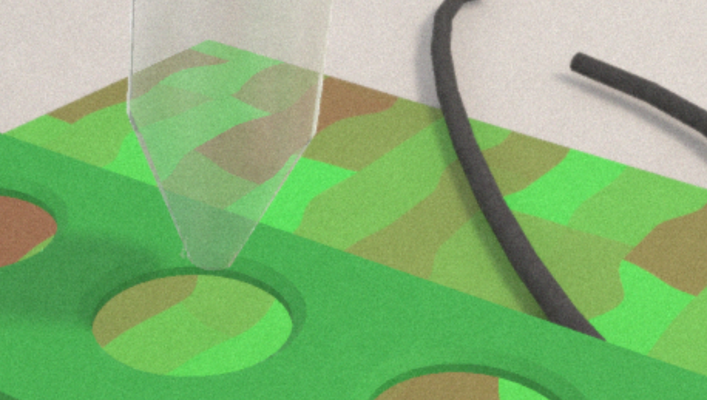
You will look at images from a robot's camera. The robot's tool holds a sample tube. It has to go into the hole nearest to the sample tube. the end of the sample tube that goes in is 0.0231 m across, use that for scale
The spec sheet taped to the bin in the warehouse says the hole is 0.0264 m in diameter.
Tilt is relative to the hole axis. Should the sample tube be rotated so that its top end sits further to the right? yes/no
no
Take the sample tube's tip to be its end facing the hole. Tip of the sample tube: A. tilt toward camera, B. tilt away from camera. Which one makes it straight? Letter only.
A
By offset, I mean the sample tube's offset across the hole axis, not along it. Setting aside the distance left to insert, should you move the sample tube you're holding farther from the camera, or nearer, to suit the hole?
Nearer
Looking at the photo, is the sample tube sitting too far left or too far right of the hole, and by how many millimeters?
Too far right, 2.6 mm
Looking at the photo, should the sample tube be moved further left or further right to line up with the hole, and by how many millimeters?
Further left, 2.6 mm
